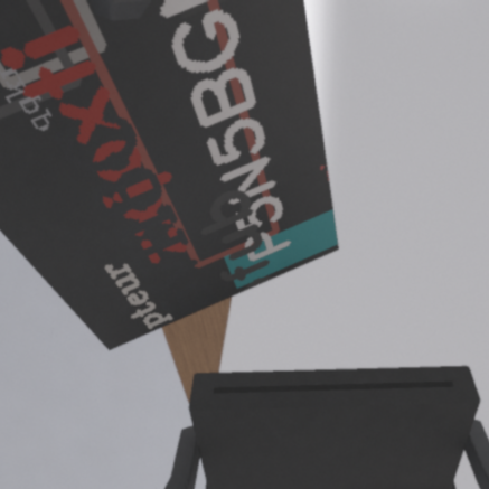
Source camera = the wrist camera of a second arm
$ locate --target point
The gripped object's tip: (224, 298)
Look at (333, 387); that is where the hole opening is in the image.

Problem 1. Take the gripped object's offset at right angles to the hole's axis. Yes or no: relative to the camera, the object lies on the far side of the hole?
Yes
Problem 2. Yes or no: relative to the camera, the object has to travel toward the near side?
Yes
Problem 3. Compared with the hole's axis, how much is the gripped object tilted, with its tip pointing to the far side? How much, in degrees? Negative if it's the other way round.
16
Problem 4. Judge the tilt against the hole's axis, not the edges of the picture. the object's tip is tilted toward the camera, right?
no
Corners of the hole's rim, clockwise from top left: (215, 387), (450, 381), (451, 386), (215, 393)
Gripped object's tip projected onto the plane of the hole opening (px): (233, 361)
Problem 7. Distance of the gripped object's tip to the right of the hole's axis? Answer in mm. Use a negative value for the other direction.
-23.1
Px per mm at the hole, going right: 4.4
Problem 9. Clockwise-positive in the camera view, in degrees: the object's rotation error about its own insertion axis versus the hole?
-20°
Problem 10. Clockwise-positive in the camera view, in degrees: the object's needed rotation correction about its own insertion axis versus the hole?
20°
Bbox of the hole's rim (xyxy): [215, 381, 451, 393]
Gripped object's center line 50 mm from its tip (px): (120, 75)
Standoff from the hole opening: 18.2 mm
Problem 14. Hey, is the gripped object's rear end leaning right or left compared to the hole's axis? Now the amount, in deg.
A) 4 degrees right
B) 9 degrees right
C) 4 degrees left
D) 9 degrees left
D
